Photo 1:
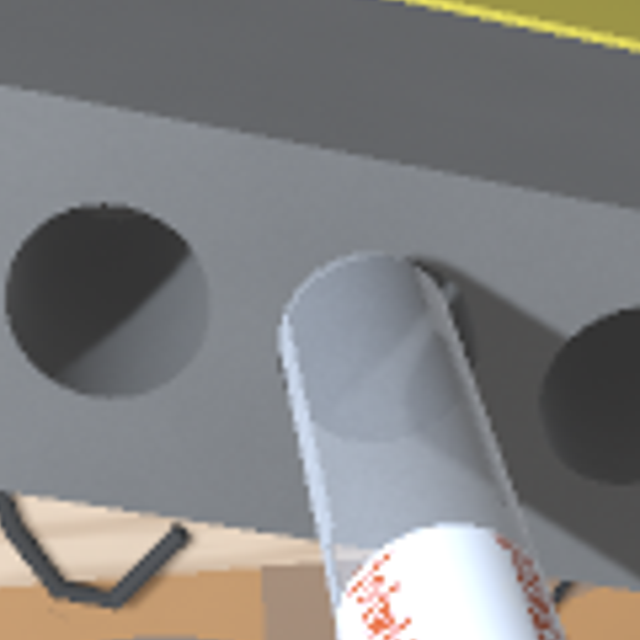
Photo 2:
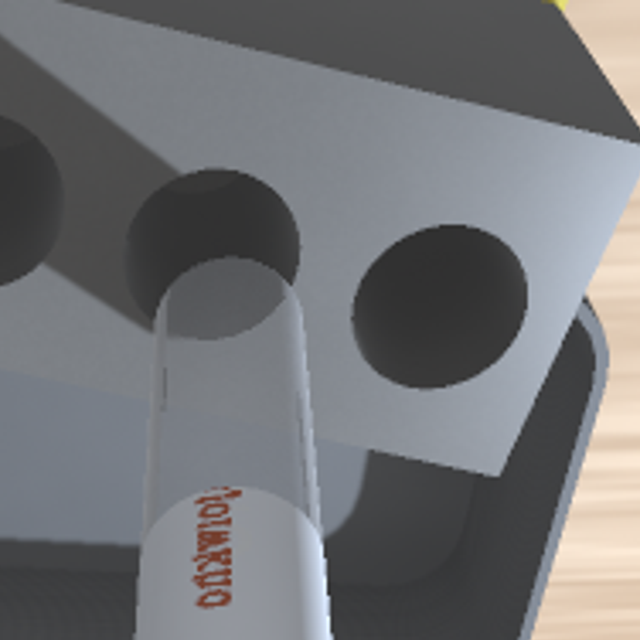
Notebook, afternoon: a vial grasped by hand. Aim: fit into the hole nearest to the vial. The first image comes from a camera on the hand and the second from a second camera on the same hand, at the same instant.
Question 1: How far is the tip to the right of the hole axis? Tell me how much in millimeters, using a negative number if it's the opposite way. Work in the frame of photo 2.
1.1
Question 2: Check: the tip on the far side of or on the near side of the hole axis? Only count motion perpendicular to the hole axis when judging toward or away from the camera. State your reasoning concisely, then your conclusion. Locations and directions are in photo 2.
Photo 2: tip at (228, 325), hole at (211, 257)
Photo 1: tip at (364, 332), hole at (378, 352)
Let g be the gap along the axis, d the offset away from photo 2's camera, and s the offset to the right in photo 2
s ≈ 1.1 mm
In photo 2 it looks 8.0 mm out along the axis: 0.4 g + 0.92 d - 0.01 s = 8.0
In photo 1 it looks -2.3 mm out along the axis: 0.45 g - 0.89 d = -2.3
Solving: g = 6.5 mm, d = 5.9 mm
Answer: Far side
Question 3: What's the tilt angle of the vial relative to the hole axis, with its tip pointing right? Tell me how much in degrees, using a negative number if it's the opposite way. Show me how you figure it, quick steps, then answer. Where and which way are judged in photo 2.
Tip at (228, 325)
50 mm back along its center line: (231, 551)
If it were straight, that would be at (256, 552)
The difference has a component of 24.9 px left
At about 10.25 px/mm, that's 24.9 / 10.25 = 2.4 mm
Its back end leans asin(2.4 / 50) = 3° that way, so its tip points right
Answer: 3
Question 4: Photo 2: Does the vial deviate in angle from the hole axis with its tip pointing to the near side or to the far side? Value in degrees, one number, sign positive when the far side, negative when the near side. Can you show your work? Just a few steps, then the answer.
If it were straight, the vial would be seen about 26° from end-on
It's seen about 25° from end-on
Its back end leans 26 - 25 = 1° to the near side, so its tip points to the far side
Answer: 1
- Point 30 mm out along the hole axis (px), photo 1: (404, 495)
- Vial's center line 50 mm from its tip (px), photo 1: (439, 599)
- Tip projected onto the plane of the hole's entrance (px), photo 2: (225, 301)
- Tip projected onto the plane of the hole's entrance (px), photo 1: (359, 304)
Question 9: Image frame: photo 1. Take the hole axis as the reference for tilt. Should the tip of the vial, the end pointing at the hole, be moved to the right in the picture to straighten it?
Yes
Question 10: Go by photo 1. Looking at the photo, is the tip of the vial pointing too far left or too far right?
It's pointing too far left.
